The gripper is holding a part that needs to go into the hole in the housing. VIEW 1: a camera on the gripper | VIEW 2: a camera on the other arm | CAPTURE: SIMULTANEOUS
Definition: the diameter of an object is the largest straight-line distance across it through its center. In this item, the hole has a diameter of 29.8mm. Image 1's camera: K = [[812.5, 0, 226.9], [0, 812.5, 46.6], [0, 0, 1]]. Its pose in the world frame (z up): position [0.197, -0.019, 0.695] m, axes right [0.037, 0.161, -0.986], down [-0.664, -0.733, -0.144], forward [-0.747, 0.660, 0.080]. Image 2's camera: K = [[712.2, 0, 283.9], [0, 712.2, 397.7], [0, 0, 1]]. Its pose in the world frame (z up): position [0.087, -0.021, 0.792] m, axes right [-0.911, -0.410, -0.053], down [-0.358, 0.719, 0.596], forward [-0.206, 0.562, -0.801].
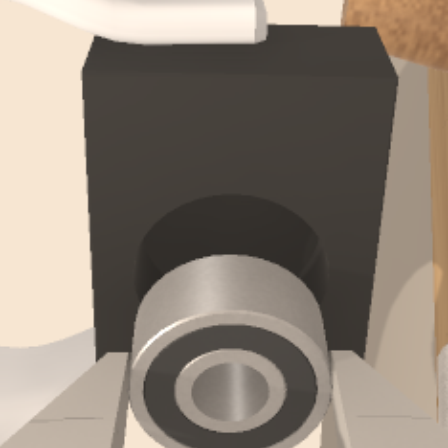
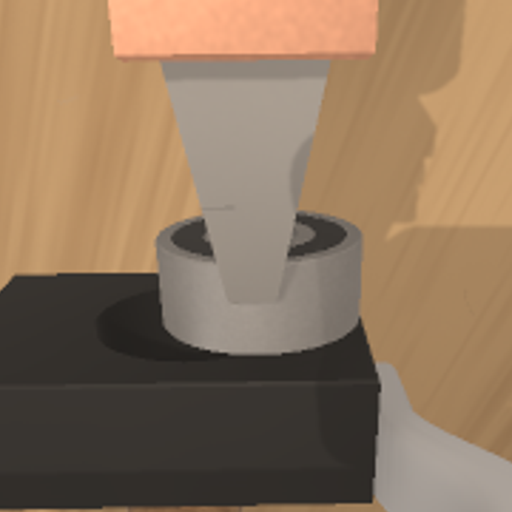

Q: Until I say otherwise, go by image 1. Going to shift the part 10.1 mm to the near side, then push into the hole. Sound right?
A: Yes. It's already straight, so go ahead.
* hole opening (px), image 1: (231, 276)
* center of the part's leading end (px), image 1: (229, 331)
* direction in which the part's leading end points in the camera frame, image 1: [-0.01, -0.39, 0.92]
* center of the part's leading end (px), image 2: (261, 313)
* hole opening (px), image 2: (194, 318)
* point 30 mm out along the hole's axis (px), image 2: (179, 104)
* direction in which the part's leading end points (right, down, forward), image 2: [0.01, 0.88, 0.47]
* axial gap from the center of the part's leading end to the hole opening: 0.6 mm
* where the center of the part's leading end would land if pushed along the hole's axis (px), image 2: (261, 317)
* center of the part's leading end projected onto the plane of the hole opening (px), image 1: (228, 328)
